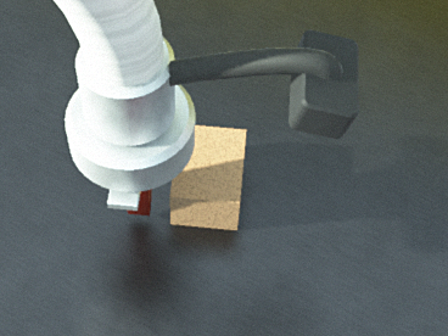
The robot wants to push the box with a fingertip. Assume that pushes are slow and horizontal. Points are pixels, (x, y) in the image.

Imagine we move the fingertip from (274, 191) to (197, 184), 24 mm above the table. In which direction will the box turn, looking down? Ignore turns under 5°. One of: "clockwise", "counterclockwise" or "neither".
clockwise
